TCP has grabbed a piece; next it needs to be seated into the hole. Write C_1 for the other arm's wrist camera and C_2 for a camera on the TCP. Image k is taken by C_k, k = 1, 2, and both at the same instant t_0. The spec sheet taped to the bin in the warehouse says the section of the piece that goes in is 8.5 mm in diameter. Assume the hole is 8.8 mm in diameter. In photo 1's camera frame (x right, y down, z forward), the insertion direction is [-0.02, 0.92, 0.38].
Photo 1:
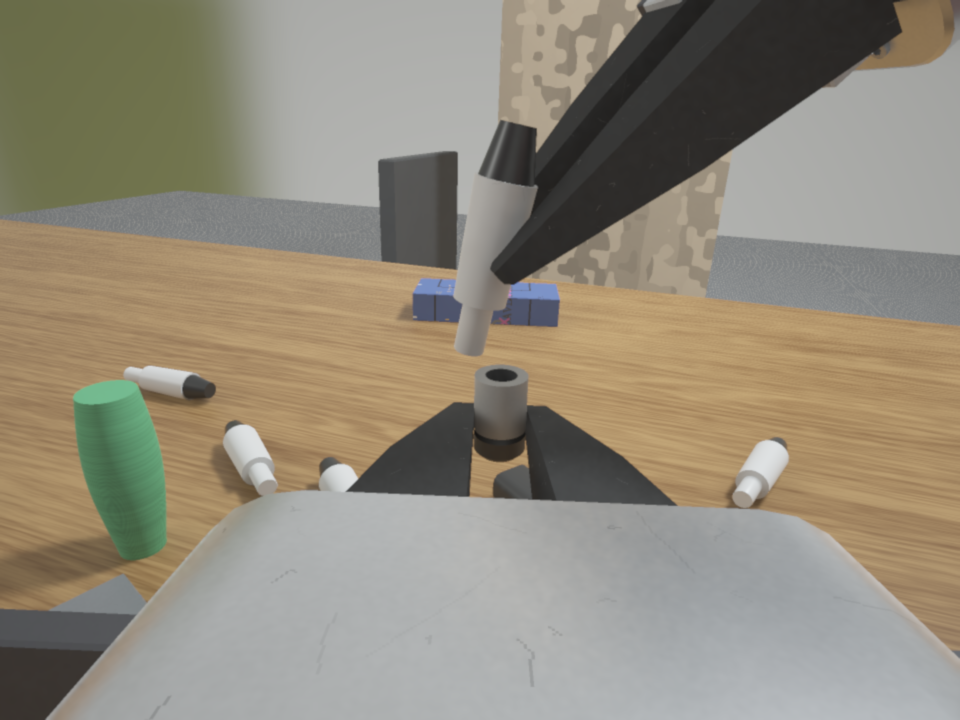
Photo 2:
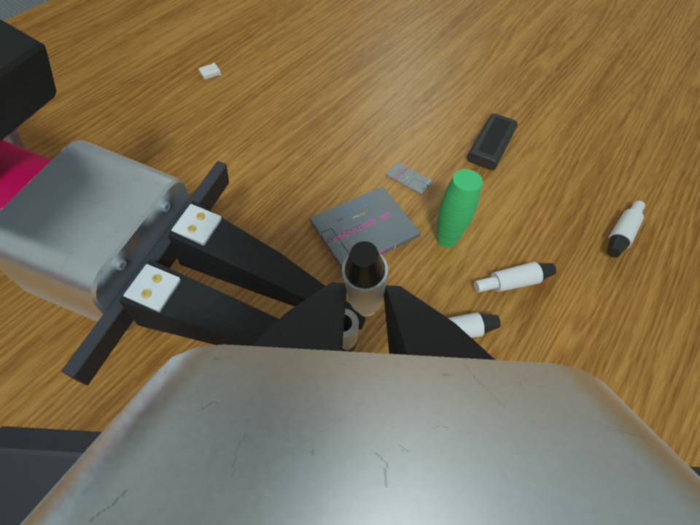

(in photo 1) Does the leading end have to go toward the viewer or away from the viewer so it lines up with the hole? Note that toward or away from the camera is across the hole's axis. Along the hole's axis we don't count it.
Toward
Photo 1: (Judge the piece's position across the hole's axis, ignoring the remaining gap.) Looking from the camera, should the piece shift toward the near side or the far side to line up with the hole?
Near side
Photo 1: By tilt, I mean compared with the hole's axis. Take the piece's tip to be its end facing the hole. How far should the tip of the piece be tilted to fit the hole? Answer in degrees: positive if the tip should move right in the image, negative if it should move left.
+11.1°
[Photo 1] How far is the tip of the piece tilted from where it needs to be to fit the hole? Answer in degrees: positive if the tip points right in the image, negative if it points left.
-11.1°
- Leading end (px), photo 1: (468, 350)
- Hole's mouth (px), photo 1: (501, 375)
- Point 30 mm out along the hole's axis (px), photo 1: (505, 265)
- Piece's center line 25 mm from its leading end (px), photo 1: (487, 264)
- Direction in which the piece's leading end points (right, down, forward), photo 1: [-0.21, 0.90, 0.39]
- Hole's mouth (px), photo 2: (342, 322)
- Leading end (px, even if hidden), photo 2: (366, 307)
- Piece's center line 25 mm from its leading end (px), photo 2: (365, 289)
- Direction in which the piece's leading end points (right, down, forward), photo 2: [0.05, 0.39, 0.92]
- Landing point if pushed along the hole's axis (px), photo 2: (366, 311)
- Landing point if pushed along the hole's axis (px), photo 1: (468, 362)
